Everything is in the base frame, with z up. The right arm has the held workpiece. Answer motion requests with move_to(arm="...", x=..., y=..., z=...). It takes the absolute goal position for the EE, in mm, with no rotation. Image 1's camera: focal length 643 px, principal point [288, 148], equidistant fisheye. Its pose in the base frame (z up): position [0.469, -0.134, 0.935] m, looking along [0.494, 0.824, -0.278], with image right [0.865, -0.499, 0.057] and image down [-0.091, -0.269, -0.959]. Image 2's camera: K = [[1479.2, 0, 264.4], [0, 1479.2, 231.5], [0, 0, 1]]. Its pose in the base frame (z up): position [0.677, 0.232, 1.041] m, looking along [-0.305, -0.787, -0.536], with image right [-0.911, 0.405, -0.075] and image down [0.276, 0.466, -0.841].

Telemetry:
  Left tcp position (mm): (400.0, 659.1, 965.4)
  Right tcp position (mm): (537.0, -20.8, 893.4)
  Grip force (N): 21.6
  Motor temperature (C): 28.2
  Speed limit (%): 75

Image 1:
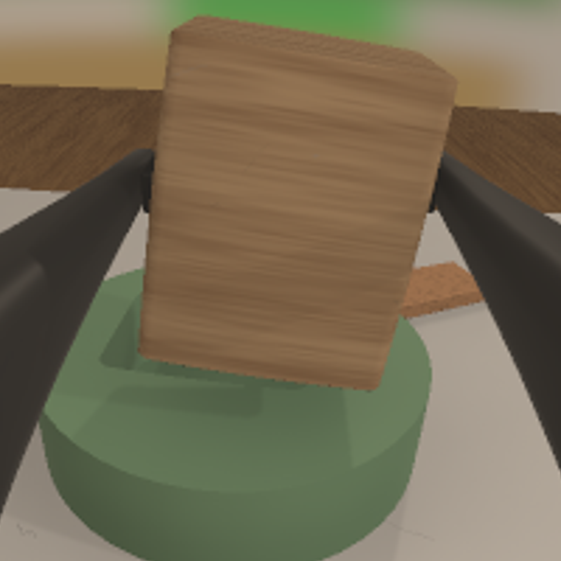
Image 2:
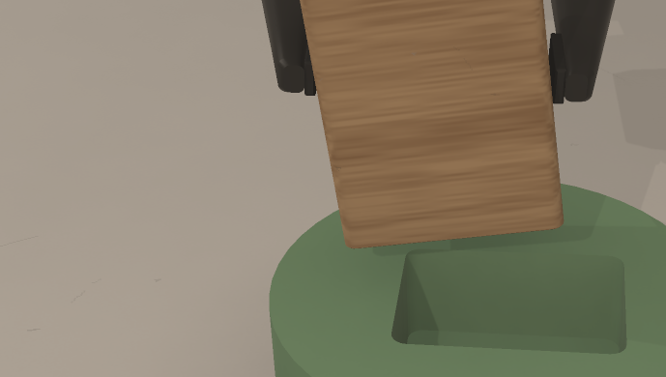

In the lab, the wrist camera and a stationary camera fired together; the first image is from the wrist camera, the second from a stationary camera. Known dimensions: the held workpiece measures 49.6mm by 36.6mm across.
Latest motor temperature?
28.2 C
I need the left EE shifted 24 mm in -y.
move_to(arm="left", x=400.0, y=635.1, z=965.4)
